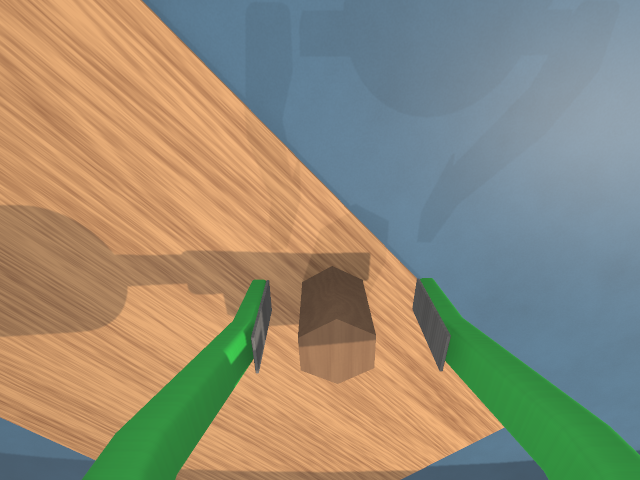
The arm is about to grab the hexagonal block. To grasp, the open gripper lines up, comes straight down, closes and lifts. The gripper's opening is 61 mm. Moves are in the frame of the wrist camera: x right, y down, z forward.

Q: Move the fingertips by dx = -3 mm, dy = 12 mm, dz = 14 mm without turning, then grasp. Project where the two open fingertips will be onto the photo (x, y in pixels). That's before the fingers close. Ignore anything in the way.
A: (270, 315) and (399, 314)

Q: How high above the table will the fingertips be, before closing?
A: 16 mm

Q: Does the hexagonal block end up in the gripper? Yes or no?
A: Yes
